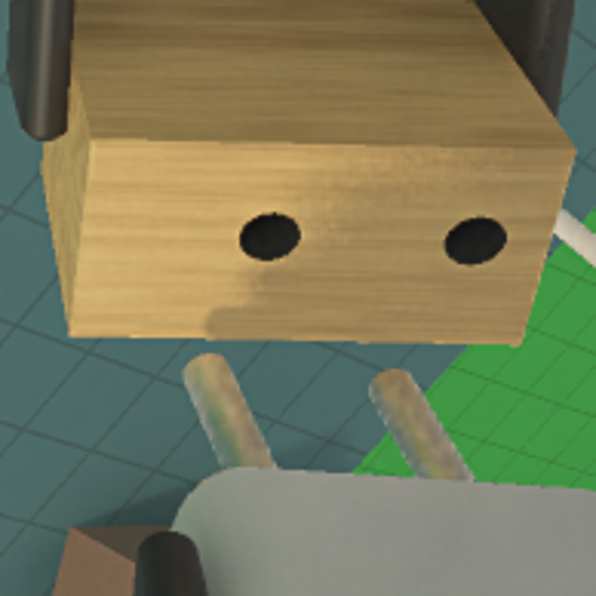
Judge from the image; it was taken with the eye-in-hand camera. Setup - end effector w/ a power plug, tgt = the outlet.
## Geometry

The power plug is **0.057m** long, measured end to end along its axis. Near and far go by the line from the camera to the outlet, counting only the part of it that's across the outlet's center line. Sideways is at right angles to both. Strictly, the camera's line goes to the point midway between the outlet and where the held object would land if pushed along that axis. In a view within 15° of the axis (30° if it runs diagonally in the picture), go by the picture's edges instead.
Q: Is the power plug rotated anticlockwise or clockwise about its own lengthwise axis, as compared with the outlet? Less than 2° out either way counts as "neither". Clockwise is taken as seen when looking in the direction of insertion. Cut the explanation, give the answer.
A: clockwise
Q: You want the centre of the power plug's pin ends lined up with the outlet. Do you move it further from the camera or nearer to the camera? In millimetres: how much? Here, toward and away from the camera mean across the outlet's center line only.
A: 8.7 mm nearer
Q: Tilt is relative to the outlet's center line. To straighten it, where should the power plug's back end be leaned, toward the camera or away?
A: It should be leaned toward the camera.
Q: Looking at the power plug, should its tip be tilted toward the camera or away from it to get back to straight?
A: away
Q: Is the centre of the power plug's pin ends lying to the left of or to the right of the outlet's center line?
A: left
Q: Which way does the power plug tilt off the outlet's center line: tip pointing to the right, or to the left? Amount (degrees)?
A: 7° left
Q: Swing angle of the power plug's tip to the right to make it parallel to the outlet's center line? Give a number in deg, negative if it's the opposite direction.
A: +7
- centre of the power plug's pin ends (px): (297, 375)
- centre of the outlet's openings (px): (372, 239)
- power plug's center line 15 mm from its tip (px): (366, 507)
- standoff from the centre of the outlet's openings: 4.4 mm
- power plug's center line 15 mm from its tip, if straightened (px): (343, 507)
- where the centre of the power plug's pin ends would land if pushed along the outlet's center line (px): (285, 341)
